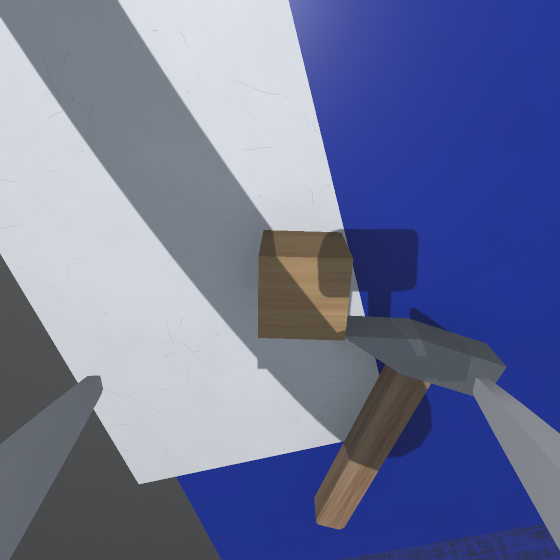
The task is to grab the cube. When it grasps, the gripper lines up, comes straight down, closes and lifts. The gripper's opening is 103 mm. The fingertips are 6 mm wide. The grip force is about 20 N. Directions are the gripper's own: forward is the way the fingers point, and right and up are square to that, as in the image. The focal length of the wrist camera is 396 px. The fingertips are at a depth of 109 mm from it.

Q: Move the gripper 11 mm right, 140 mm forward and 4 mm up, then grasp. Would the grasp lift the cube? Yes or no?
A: No

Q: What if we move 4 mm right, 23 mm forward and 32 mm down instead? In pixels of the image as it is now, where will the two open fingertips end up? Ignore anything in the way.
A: [154, 415] and [439, 418]
